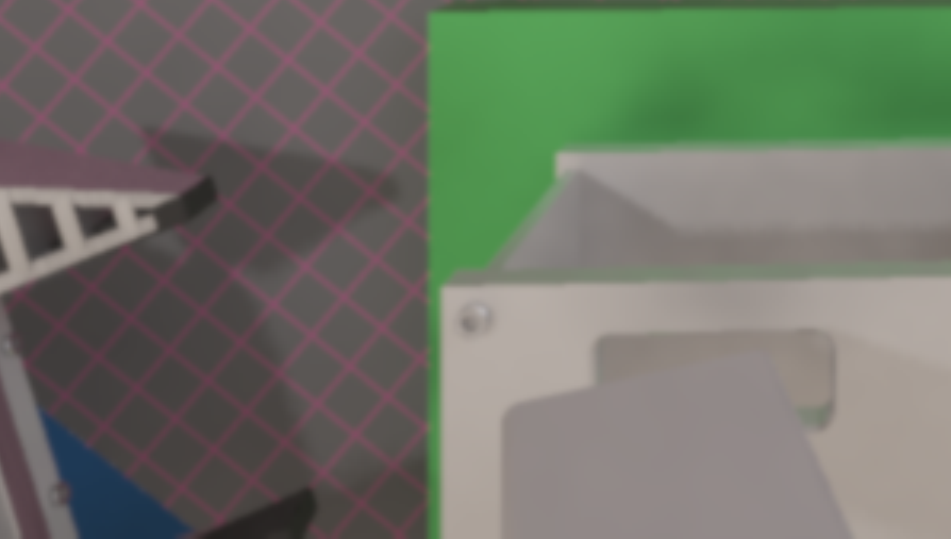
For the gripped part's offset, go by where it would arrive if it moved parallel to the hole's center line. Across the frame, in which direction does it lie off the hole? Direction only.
left
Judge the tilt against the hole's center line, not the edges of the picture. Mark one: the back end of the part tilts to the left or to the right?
right
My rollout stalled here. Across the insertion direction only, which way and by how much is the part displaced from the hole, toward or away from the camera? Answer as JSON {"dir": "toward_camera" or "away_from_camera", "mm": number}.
{"dir": "toward_camera", "mm": 5}
